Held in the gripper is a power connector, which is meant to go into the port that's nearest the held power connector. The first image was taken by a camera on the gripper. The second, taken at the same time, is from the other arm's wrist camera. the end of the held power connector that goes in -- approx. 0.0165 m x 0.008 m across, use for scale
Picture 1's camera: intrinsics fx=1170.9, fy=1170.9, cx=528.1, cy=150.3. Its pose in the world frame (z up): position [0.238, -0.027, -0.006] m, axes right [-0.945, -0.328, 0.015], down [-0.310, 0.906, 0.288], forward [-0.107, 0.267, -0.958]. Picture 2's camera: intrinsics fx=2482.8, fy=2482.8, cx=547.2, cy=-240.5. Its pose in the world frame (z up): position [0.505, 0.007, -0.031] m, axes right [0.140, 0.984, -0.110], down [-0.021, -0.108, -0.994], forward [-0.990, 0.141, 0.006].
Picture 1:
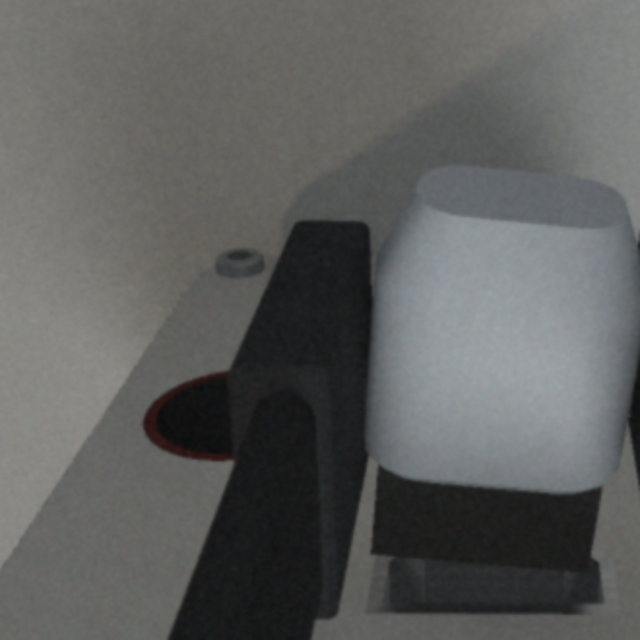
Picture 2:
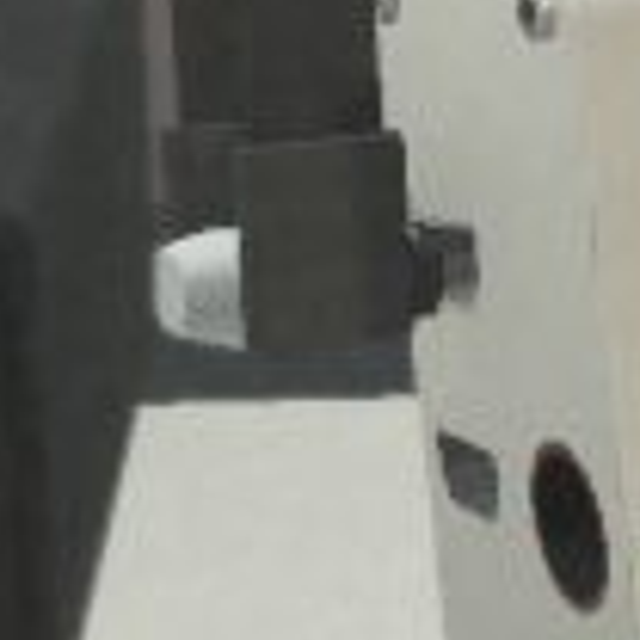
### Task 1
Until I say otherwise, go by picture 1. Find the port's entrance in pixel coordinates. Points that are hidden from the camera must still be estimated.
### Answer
(494, 569)
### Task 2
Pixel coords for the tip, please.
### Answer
(481, 530)
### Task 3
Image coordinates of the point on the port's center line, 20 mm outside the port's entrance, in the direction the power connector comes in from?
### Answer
(497, 339)
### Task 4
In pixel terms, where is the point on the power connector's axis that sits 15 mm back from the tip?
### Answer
(501, 368)
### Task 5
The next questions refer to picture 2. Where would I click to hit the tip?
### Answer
(422, 273)
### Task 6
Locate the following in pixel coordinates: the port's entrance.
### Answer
(445, 264)
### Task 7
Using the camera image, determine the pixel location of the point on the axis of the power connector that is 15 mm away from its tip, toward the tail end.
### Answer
(294, 282)
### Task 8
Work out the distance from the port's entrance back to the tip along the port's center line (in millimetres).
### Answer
3
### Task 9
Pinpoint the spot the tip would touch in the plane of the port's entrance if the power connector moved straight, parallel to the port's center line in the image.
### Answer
(449, 267)
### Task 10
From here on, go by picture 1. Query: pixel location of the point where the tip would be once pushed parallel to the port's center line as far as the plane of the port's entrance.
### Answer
(480, 567)
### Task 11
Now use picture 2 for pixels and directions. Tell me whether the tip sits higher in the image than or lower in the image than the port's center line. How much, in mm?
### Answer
1 mm lower
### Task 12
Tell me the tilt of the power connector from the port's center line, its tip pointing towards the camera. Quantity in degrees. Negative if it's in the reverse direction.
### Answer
4.1
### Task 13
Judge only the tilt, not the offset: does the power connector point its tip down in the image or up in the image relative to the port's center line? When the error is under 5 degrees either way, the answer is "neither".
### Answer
Down
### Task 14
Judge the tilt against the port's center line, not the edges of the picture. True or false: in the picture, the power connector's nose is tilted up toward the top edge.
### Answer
False
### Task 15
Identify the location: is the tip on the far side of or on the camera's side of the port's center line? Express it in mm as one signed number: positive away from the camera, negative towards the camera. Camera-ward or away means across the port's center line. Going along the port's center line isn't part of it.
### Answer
-1
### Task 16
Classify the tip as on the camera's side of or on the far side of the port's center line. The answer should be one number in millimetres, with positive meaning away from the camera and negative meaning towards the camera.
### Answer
-1
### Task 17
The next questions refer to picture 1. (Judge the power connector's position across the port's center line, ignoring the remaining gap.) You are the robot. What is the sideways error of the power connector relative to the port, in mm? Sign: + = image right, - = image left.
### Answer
-1 mm
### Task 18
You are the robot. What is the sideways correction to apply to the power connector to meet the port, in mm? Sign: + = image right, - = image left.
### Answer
+1 mm
